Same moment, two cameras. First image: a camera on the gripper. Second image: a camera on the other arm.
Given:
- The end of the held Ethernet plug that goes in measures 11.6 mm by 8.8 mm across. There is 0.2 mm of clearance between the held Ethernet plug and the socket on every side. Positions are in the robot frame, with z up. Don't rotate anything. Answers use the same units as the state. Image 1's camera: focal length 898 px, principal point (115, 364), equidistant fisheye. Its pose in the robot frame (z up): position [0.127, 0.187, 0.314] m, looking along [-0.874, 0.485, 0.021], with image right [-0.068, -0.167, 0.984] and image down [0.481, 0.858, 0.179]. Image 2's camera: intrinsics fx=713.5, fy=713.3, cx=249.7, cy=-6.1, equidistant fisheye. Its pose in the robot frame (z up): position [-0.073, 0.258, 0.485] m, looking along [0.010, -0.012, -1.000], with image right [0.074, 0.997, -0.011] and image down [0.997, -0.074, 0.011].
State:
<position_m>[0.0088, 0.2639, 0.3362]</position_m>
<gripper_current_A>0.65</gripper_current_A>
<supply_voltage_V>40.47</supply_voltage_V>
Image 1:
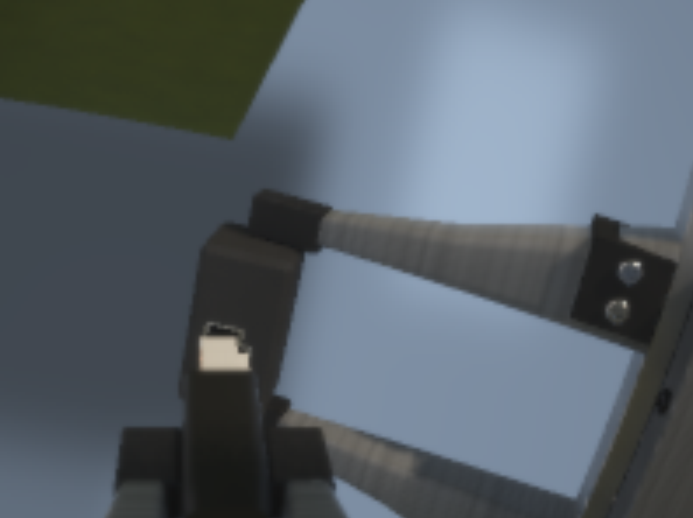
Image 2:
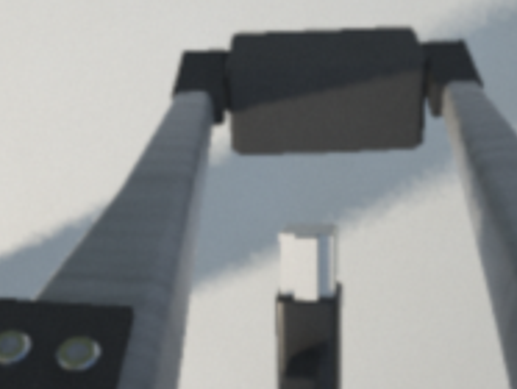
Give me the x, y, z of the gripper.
[0.0088, 0.2639, 0.3362]
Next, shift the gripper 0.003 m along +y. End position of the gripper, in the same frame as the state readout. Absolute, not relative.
[0.0088, 0.2669, 0.3362]
